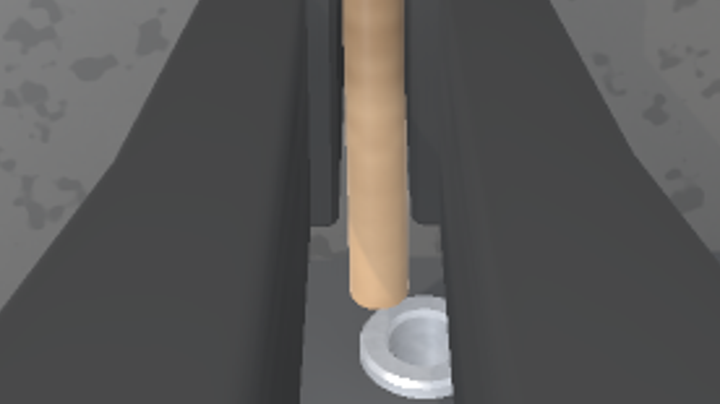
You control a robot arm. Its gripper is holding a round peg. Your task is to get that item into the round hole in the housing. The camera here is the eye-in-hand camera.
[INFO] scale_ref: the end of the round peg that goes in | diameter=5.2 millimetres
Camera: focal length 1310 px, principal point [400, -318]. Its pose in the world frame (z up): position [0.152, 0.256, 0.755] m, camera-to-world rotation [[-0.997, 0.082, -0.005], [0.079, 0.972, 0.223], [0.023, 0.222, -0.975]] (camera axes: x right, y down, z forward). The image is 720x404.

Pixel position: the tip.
[379, 289]
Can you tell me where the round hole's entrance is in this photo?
[424, 336]
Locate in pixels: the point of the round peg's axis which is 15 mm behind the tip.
[376, 135]
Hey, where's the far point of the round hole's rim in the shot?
[423, 312]
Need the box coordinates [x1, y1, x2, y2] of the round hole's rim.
[389, 312, 459, 362]
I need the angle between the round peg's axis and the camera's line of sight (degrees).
52
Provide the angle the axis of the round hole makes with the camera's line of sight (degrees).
51
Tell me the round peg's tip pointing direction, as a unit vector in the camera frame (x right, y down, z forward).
[0.01, 0.97, 0.22]
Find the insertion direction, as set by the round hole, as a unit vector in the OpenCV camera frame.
[0.00, 0.97, 0.22]
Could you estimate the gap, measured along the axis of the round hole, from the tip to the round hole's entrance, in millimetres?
5.1
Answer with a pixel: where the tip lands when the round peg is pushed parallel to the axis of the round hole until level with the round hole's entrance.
[379, 339]
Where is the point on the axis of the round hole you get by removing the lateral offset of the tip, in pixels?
[424, 286]
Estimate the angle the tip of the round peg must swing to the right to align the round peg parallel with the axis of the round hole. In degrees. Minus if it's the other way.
-1
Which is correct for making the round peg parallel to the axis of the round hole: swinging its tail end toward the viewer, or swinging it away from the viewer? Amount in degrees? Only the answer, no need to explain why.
0 degrees
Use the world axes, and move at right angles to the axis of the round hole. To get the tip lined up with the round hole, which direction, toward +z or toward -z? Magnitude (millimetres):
0.3 mm -z
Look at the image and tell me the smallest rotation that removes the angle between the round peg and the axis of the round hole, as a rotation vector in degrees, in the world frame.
[0, 0, -1]
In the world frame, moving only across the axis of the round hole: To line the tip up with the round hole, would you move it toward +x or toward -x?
-x
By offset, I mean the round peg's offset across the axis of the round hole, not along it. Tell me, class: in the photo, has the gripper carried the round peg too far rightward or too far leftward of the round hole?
It has carried it too far leftward.
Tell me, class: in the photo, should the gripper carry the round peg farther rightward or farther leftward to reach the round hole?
It should carry it farther rightward.
